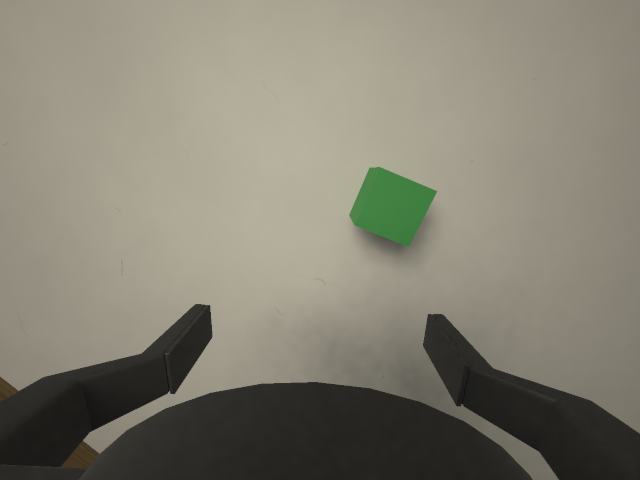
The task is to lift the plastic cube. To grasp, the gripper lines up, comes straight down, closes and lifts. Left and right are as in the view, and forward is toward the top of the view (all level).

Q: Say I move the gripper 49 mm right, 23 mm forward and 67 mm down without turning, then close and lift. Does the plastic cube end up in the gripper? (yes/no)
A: yes
